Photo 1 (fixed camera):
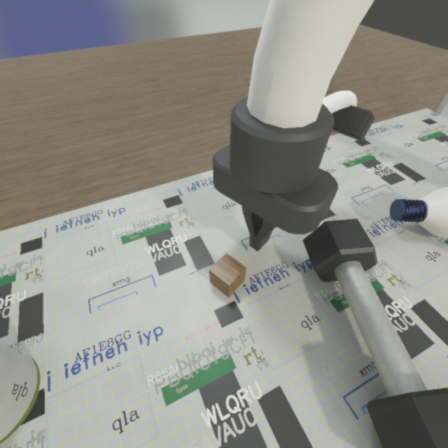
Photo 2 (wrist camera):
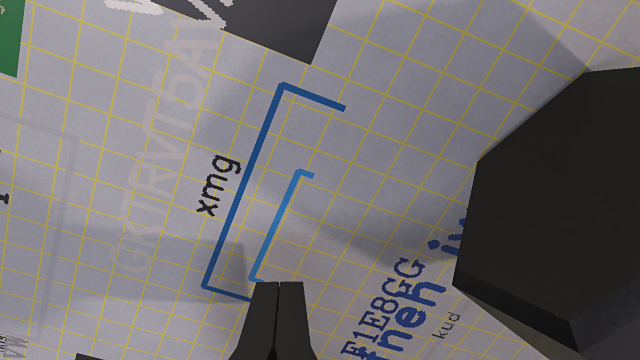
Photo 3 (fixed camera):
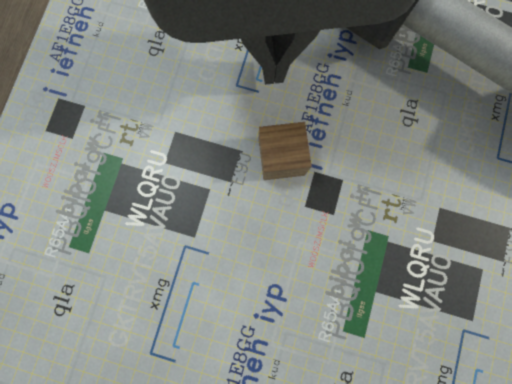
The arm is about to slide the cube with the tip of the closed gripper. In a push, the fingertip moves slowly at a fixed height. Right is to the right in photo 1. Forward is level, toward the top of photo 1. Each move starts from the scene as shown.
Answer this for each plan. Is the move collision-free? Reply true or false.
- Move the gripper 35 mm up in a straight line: true
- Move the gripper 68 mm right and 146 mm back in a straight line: false
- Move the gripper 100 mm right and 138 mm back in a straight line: false
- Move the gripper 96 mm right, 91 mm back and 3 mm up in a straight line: false
